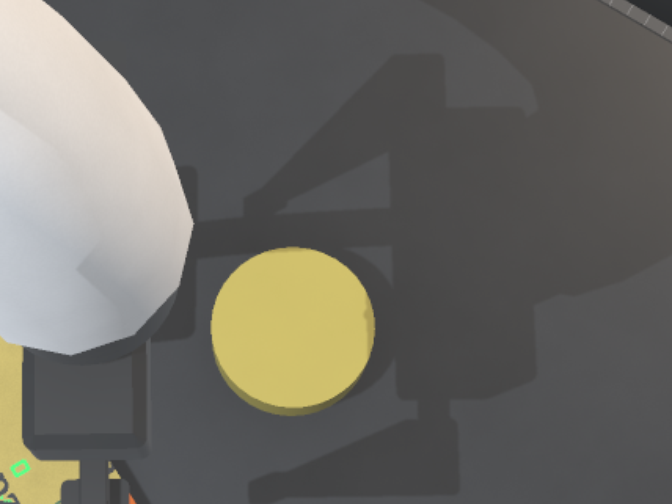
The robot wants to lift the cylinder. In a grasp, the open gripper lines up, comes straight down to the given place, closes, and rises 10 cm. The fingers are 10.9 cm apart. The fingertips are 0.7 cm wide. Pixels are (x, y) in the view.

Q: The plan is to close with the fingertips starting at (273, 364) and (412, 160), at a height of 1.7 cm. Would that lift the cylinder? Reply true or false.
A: false
